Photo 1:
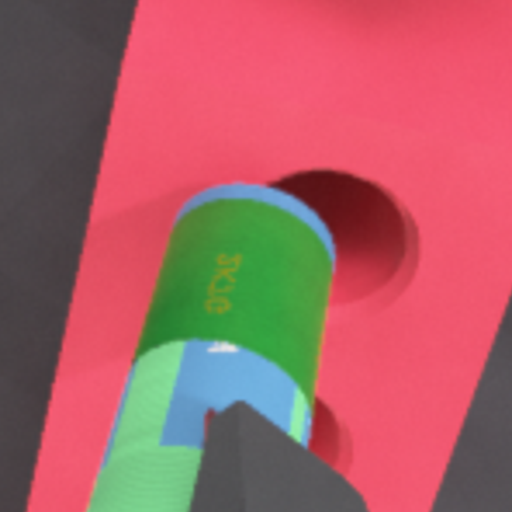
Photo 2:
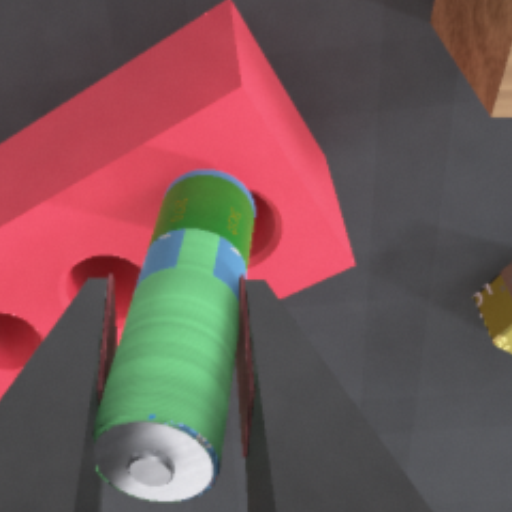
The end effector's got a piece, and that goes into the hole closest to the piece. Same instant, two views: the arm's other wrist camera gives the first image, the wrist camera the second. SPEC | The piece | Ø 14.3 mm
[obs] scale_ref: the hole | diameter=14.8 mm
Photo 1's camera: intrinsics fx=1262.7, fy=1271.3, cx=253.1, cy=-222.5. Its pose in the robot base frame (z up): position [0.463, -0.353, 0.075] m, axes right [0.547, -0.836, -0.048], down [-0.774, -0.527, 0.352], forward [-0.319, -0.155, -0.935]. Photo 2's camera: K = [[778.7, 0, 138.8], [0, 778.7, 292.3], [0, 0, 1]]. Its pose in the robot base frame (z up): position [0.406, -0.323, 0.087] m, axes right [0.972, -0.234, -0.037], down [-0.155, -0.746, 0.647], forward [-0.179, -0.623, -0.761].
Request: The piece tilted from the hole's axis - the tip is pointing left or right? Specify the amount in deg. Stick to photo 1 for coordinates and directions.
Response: Right, 7 deg
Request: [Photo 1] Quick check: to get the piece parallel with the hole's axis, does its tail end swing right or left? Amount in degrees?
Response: Right, 7 deg
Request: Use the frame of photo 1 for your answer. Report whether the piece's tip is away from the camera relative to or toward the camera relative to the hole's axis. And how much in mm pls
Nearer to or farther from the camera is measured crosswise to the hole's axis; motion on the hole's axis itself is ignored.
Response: Toward, 1 mm
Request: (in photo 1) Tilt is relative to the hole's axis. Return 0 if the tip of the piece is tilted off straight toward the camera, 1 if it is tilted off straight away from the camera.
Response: 0
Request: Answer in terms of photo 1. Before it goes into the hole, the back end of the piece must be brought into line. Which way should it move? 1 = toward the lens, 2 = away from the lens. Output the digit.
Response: 1
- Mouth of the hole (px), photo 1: (323, 248)
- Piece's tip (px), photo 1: (253, 244)
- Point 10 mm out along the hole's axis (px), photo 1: (324, 336)
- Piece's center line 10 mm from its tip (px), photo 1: (232, 339)
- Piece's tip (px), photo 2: (208, 208)
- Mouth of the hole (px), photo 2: (229, 231)
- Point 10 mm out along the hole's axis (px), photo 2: (232, 270)
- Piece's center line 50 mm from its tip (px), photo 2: (152, 463)
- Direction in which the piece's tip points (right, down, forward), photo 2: [0.19, -0.62, 0.76]
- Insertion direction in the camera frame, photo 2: [0.04, -0.65, 0.76]
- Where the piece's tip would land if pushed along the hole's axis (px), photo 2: (208, 204)
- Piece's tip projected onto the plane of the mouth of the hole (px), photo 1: (253, 235)
